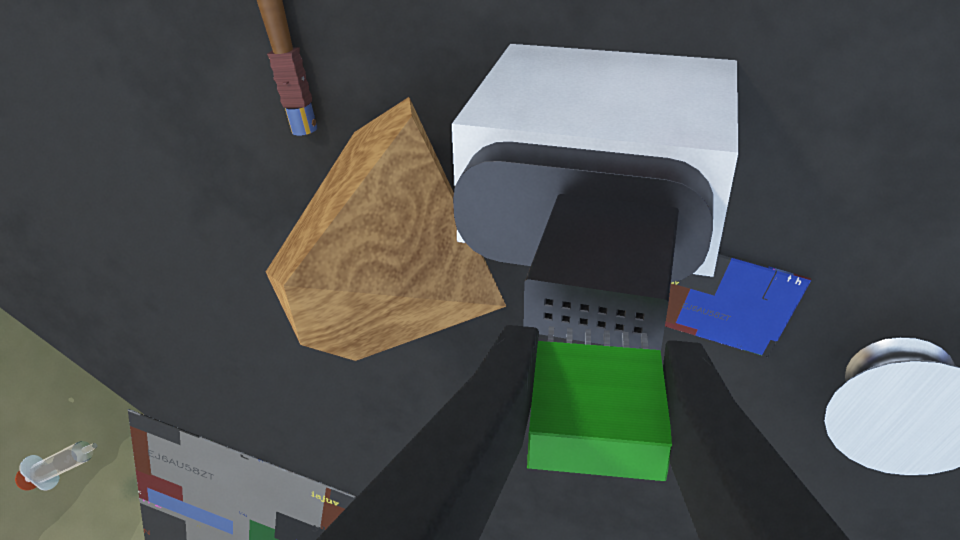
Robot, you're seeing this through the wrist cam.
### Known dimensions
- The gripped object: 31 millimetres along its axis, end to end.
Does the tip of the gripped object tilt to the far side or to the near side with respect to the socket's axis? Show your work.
If it were straight, the gripped object would be seen about 41° from end-on
It's seen about 37° from end-on
Its back end leans 41 - 37 = 4° to the near side, so its tip points to the far side
=> Far side

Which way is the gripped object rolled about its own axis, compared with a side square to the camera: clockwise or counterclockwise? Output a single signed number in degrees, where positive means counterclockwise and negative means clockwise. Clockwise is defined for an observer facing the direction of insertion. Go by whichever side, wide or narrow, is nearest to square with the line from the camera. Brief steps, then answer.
Across its tip, its midline runs from (548, 335) to (645, 342)
Square to the camera, that would run from (548, 339) to (645, 339)
So it's rolled about 5° clockwise
=> -5

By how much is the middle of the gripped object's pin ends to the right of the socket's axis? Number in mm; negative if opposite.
1.7

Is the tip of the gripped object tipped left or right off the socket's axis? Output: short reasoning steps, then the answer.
Tip at (596, 339)
30 mm back along its center line: (597, 453)
If it were straight, that would be at (569, 458)
The difference has a component of 26.1 px right
At about 6.4 px/mm, that's 26.1 / 6.4 = 4.1 mm
Its back end leans asin(4.1 / 30) = 8° that way, so its tip points left
=> Left

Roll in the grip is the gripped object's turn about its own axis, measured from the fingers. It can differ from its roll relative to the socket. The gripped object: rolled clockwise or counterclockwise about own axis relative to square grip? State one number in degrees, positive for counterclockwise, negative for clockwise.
0

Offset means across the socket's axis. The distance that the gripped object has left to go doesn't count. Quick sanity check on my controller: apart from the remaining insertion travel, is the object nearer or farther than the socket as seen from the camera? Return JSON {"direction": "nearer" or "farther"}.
{"direction": "farther"}
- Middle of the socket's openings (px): (592, 316)
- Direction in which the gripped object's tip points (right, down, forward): [0.12, -0.52, 0.85]
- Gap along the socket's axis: 3.1 mm
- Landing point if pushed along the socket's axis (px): (598, 329)
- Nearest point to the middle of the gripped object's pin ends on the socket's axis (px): (590, 326)
